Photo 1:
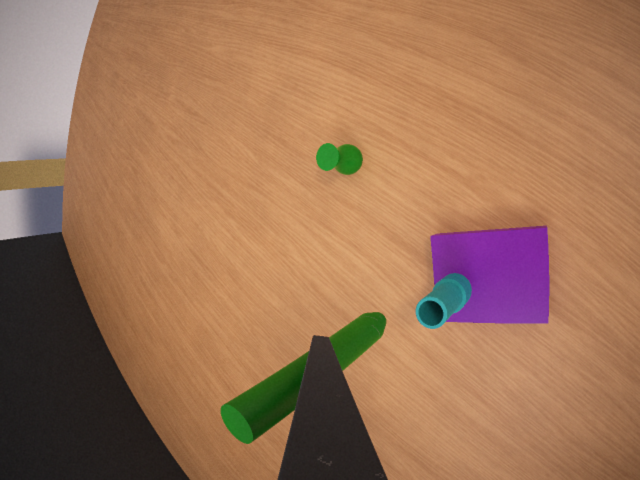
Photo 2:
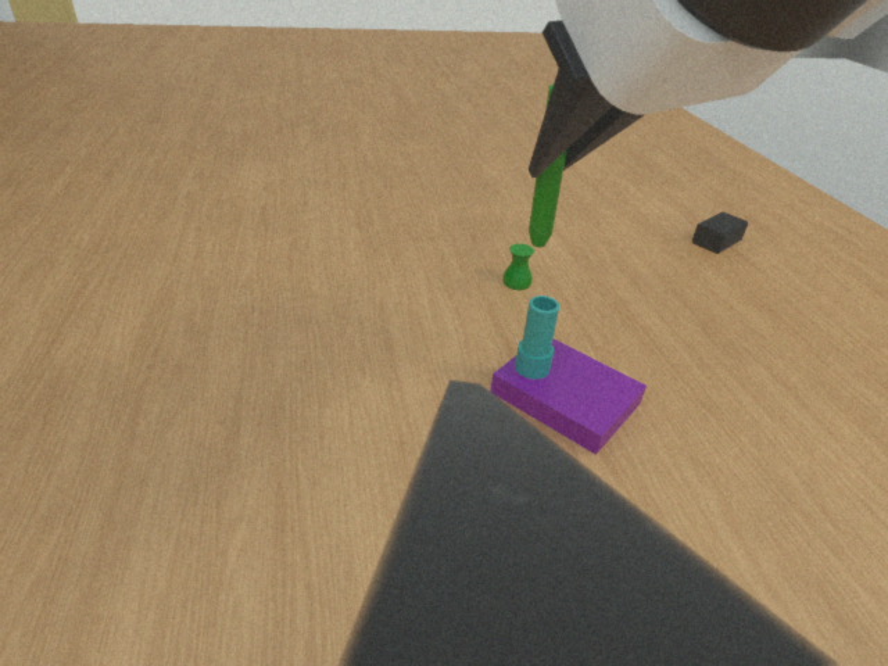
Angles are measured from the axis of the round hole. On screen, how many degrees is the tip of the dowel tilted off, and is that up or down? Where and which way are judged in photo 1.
3°, up
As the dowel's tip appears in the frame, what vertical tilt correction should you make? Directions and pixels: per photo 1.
Tip tilted down
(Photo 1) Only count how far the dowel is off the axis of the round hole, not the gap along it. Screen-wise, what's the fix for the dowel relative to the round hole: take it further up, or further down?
Take it further down on the screen.
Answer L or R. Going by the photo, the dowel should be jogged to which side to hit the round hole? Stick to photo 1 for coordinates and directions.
R
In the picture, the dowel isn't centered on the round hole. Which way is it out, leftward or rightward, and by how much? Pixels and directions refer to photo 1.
Leftward, 13.7 mm
